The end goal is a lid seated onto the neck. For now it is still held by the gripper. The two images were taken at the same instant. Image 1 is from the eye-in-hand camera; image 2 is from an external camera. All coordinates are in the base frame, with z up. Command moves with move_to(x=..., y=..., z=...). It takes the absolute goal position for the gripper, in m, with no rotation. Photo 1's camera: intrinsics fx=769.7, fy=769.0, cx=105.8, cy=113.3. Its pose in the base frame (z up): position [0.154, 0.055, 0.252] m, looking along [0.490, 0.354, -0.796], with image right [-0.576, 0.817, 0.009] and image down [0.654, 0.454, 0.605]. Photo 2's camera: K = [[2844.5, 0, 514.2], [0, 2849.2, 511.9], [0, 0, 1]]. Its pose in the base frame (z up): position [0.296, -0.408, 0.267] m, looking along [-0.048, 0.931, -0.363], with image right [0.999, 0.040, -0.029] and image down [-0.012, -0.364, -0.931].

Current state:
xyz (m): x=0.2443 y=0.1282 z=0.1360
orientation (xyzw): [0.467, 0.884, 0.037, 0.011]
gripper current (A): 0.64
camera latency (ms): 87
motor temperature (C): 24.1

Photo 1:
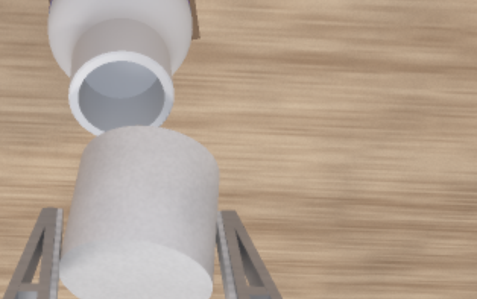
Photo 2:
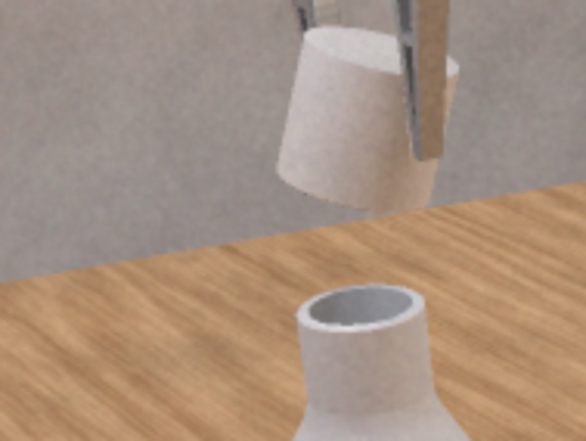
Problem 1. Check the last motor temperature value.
24.1 C
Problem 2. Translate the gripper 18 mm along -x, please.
move_to(x=0.2263, y=0.1282, z=0.1360)
